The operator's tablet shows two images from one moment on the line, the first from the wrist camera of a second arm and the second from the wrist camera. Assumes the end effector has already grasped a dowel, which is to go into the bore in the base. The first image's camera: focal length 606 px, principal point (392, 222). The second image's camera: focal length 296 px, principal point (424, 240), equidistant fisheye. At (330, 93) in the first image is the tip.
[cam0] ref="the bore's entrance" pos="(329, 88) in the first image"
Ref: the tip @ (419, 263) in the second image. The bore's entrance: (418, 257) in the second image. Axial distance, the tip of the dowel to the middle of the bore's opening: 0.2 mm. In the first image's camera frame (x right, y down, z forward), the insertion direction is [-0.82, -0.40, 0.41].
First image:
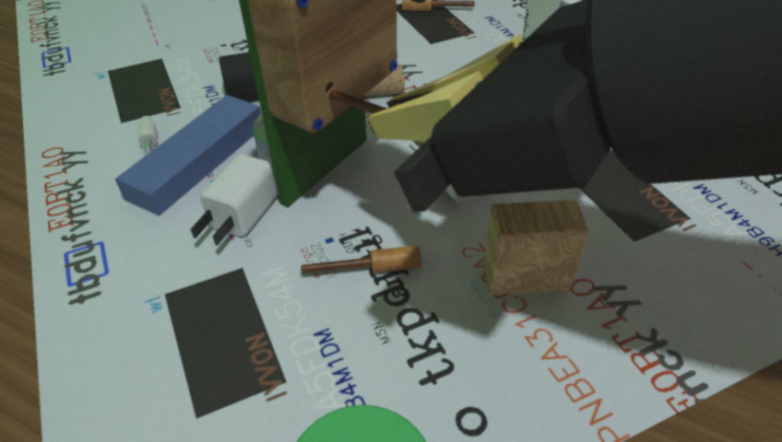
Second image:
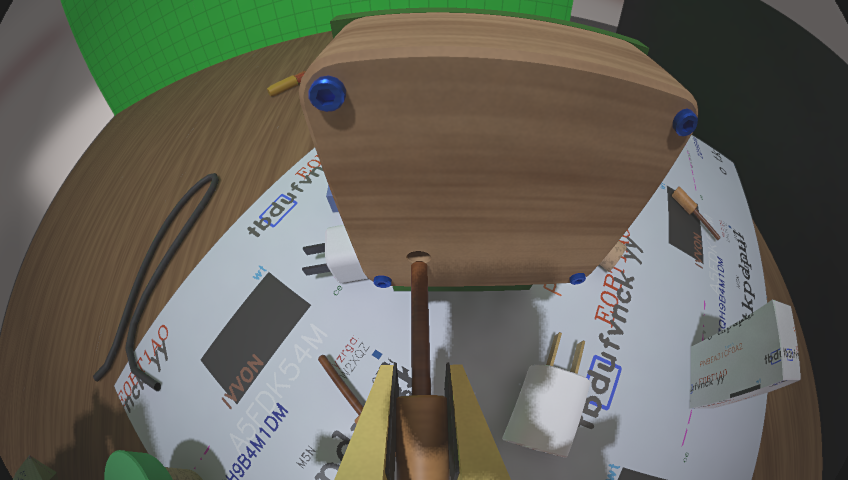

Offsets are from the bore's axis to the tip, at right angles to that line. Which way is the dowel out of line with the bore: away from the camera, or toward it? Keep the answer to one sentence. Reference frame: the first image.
It is out of line away from the camera.
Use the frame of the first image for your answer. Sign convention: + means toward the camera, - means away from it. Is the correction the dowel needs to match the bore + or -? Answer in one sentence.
The correction is +.
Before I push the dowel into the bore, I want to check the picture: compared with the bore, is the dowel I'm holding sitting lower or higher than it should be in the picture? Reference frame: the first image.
lower
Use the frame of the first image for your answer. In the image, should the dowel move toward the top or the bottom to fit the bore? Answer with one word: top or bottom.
top
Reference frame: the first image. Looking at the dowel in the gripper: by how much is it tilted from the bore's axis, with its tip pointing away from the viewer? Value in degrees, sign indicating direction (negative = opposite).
-1
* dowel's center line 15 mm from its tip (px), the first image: (358, 103)
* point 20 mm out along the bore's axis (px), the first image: (365, 102)
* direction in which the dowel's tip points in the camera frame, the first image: [-0.84, -0.37, 0.39]
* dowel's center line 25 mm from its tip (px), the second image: (420, 359)
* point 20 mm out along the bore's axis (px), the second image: (416, 334)
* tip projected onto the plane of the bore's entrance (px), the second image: (419, 262)
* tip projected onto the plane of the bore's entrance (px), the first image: (330, 93)
